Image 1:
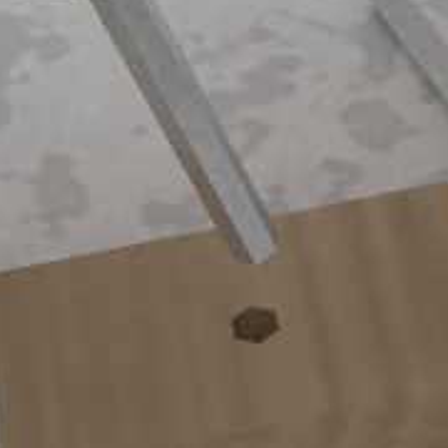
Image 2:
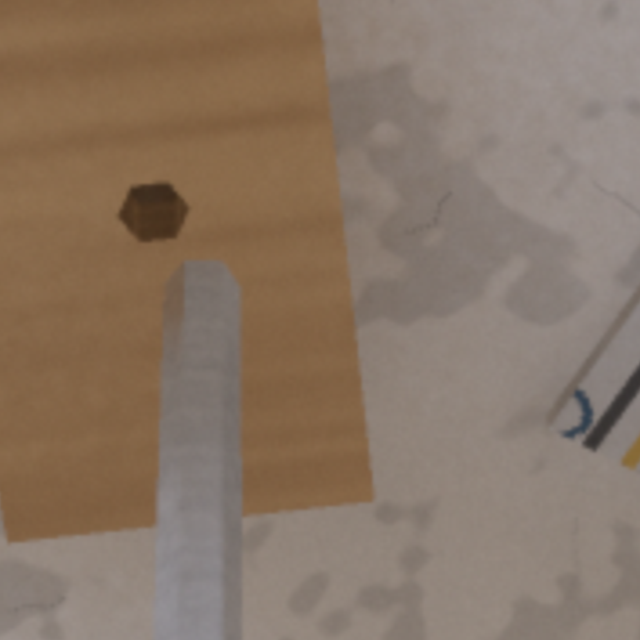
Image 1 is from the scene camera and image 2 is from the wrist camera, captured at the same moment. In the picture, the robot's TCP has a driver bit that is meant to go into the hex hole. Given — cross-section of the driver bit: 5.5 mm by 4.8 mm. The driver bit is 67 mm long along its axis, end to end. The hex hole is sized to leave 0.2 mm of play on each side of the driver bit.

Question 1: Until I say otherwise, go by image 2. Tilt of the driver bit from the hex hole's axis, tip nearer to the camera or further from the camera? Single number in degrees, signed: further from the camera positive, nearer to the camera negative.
-13

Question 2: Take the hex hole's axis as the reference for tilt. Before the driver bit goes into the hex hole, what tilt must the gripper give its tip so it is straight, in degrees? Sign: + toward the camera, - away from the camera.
-13°

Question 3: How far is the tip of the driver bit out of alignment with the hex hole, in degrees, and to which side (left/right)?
2 degrees, right

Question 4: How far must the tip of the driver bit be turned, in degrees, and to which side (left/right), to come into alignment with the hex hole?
2 degrees, left

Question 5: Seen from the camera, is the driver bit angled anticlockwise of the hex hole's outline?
No

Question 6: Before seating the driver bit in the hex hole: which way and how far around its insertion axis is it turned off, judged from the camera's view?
clockwise 10°

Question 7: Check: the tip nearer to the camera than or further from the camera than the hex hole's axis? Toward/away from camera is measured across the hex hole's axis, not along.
Nearer

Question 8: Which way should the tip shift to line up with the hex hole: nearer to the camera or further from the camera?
Further
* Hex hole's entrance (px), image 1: (255, 324)
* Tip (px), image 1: (257, 248)
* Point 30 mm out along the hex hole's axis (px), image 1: (212, 129)
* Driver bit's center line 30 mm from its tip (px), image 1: (144, 40)
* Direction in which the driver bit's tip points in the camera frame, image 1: [0.27, 0.63, 0.73]
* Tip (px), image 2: (202, 282)
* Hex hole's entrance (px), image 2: (153, 212)
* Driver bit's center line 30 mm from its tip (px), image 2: (198, 605)
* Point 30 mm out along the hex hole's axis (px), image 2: (156, 419)
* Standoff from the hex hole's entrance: 15.6 mm
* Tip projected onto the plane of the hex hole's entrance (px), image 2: (197, 184)
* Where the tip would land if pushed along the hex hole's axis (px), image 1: (277, 344)

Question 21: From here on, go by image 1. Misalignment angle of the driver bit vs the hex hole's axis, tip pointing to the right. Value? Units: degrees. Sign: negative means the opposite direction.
+13
